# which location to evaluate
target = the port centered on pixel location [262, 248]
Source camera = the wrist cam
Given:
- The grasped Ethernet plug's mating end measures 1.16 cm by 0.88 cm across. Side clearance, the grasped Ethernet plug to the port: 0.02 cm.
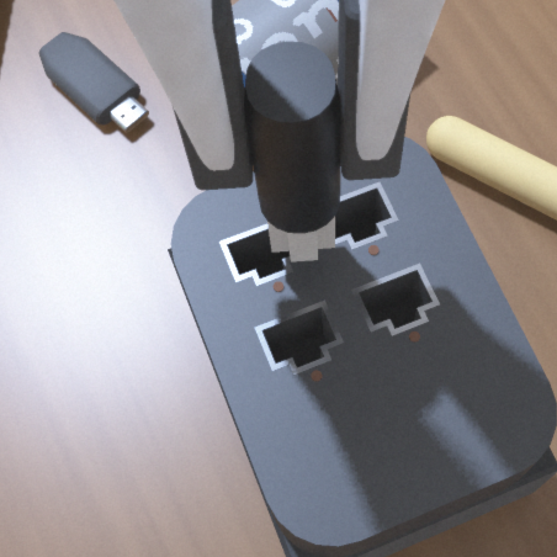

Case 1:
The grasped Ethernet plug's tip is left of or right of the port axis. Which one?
right
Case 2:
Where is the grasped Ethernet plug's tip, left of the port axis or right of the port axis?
right
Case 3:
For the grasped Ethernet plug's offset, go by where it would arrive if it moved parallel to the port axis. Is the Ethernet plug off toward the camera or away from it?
toward
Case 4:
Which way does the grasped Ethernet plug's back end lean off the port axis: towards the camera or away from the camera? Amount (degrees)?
away, 1°
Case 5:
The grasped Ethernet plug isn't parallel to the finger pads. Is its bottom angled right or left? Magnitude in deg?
0°
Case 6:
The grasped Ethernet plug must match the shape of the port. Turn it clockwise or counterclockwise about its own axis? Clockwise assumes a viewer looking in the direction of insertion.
counterclockwise
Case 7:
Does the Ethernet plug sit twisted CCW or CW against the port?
It sits twisted 18° CW.
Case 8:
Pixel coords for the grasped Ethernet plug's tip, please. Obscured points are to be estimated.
(302, 234)
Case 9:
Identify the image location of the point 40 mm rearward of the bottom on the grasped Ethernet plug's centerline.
(293, 114)
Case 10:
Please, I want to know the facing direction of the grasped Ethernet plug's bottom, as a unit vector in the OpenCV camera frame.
[0.01, 0.38, 0.93]
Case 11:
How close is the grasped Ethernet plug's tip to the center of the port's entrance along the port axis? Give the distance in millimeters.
6.7 mm
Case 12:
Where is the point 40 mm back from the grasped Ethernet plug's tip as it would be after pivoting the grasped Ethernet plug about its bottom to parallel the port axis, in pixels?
(294, 117)
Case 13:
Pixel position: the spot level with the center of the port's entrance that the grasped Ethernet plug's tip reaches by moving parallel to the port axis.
(303, 249)
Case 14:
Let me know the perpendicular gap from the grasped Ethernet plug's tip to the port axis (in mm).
7.9 mm
